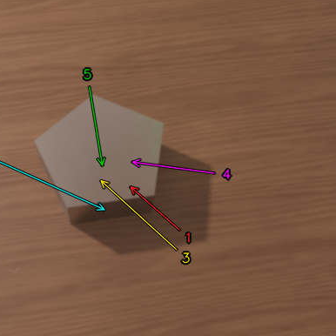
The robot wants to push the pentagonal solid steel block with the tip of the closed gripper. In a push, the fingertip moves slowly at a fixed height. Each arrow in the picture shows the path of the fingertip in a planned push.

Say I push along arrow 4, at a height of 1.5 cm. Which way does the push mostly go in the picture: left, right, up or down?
left

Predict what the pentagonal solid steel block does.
It slides along with almost no turn.
